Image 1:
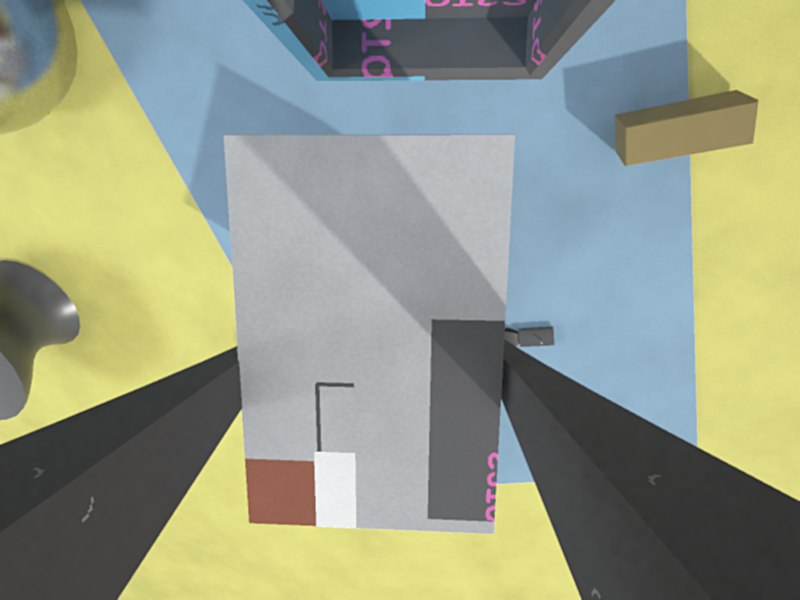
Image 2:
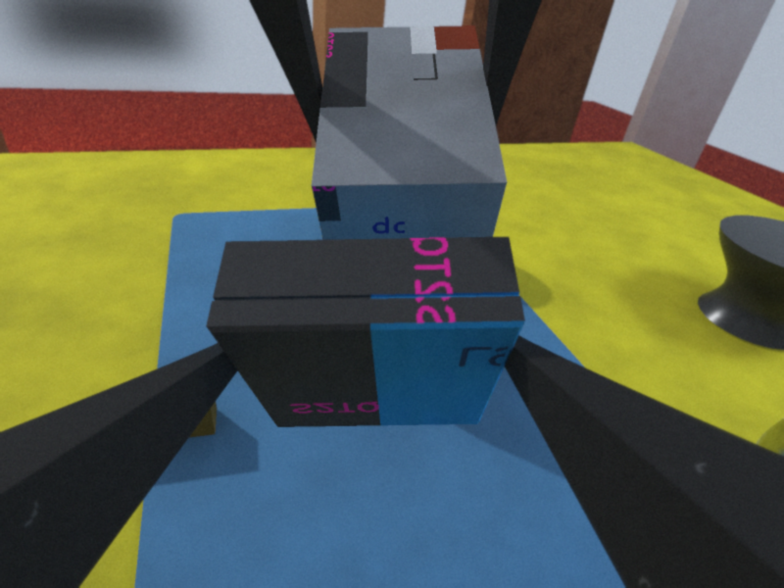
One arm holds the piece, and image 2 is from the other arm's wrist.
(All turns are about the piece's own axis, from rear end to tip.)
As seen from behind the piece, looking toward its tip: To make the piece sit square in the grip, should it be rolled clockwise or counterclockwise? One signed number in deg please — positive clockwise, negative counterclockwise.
3
